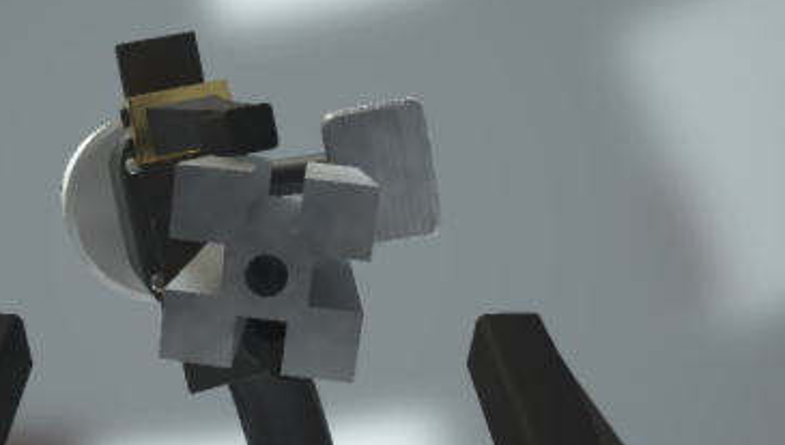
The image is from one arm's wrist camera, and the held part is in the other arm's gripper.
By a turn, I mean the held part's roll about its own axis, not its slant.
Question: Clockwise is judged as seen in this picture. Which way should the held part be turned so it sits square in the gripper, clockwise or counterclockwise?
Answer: Counterclockwise
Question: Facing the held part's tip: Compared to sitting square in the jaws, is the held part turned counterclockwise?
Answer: No
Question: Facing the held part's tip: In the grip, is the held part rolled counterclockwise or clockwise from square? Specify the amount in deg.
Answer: Clockwise, 17°
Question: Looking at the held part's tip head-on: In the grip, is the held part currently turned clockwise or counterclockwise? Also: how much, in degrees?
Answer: Clockwise, 17°
